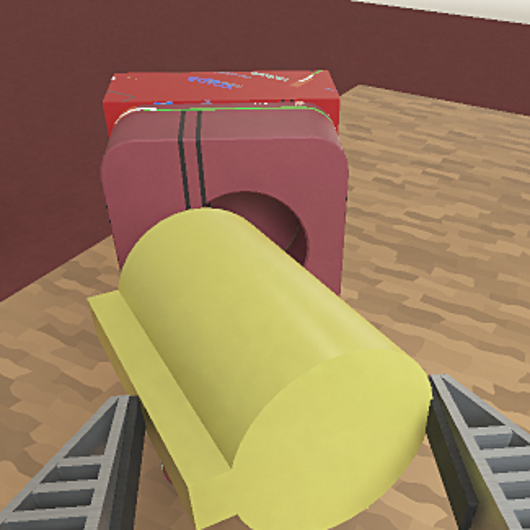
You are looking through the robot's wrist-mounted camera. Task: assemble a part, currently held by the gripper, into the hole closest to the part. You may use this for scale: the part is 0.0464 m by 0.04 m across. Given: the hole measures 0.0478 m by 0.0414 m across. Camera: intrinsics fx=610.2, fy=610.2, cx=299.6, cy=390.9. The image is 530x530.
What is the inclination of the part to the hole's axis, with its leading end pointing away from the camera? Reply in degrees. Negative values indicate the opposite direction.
6
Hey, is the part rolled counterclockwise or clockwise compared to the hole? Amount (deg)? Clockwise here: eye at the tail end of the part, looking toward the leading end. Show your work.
Across its leading end, its midline runs from [106, 314] to [284, 265]
Matched to the hole, that would run from [105, 312] to [284, 267]
So it's rolled about 1° counterclockwise
So: Counterclockwise, 1°
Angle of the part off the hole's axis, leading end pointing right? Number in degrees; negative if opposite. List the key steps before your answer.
Leading end at [200, 288]
50 mm back along its center line: [296, 401]
If it were straight, that would be at [194, 438]
The difference has a component of 102.6 px right
At about 5.37 px/mm, that's 102.6 / 5.37 = 19.1 mm
Its tail end leans asin(19.1 / 50) = 22° that way, so its leading end points left
So: -22
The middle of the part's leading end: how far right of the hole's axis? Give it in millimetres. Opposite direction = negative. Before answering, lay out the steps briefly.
Leading end at [200, 288], hole at [246, 251]
Gap along the axis ≈ 54.5 mm
Pushed straight in, it lands at [203, 190]
Its miss has a component of 41.0 px left
Scale that way ≈ 3.12 px/mm
Offset = 41.0 / 3.12 = 13.1 mm
So: -13.1
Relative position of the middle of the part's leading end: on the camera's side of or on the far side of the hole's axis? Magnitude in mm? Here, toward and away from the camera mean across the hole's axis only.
Camera's side, 21.2 mm
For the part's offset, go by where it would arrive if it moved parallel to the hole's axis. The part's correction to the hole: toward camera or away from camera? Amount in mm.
Away from camera, 21.2 mm.
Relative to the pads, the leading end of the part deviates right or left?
Left
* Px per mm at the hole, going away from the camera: 2.6
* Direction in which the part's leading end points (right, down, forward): [-0.48, -0.54, 0.69]
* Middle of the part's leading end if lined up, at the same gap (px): [252, 354]
